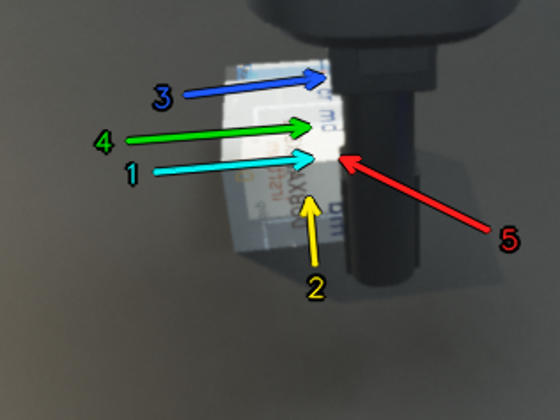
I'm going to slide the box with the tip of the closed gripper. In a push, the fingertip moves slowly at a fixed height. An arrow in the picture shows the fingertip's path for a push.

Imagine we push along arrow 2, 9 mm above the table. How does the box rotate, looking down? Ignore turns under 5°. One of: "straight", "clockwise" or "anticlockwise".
straight
